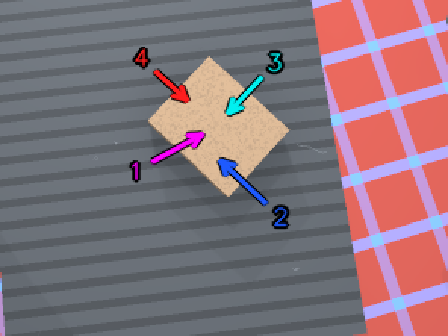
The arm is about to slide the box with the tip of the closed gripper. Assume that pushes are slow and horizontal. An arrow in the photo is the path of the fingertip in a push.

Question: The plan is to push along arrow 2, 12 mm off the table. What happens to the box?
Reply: It slides, and turns clockwise by about 15° (seen from above).
